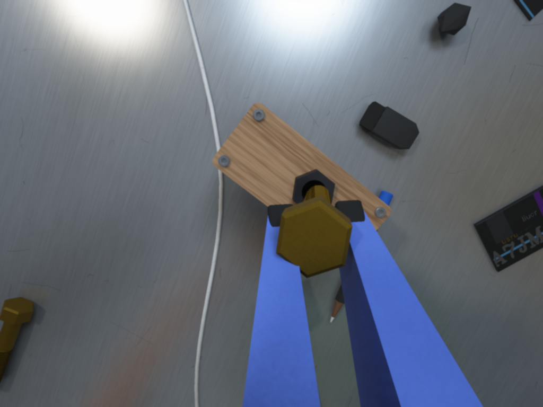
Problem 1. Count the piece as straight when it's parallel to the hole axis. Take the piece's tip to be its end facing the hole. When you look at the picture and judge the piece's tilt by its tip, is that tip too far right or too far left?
The tip is too far right.
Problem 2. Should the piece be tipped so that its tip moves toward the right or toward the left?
Its tip should move toward the left.
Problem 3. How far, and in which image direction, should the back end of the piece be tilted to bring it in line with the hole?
10° to the right
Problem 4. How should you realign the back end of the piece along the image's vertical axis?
Tilt it down
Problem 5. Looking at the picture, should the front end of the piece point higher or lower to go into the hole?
higher
